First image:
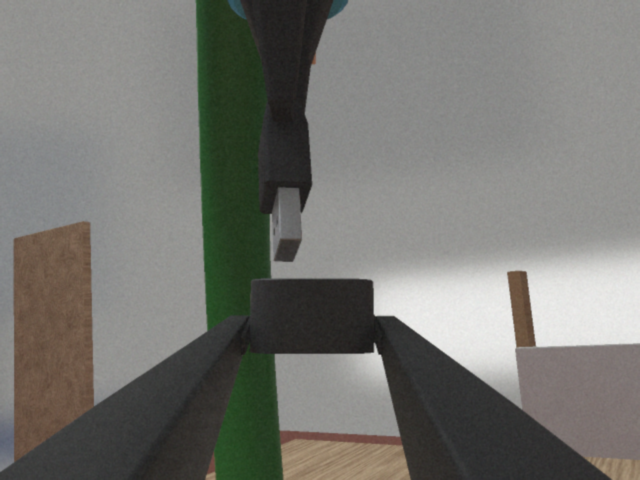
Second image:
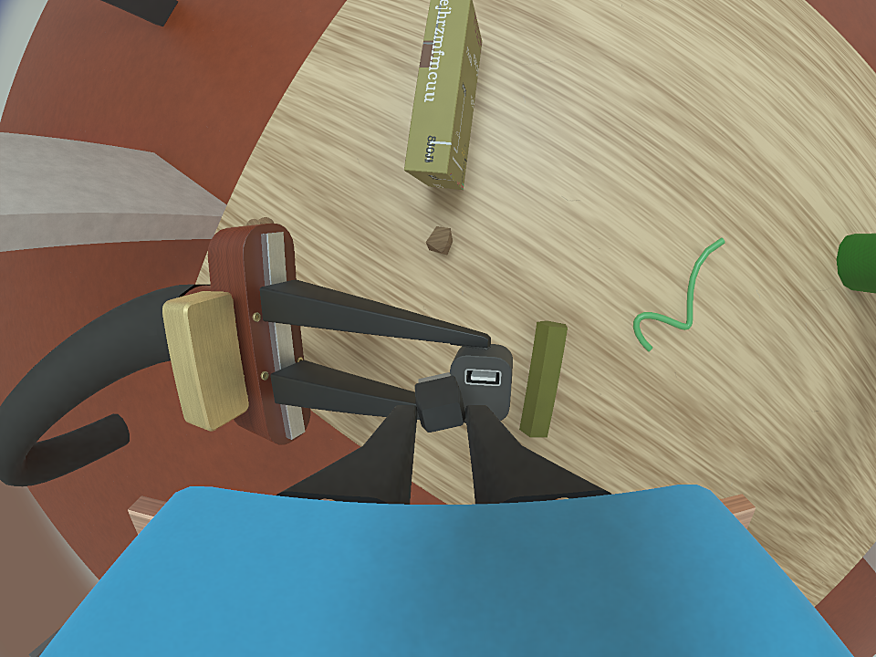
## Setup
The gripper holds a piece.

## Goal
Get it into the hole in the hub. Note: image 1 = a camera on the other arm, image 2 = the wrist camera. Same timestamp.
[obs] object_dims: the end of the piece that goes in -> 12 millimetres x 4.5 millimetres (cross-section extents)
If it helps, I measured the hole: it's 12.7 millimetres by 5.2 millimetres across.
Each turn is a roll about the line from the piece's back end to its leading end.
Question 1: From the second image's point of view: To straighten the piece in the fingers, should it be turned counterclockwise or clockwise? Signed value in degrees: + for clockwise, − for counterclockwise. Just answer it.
12
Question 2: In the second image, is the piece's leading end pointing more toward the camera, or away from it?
Away
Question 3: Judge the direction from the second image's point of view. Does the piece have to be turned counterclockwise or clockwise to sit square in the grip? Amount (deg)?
Clockwise, 12°
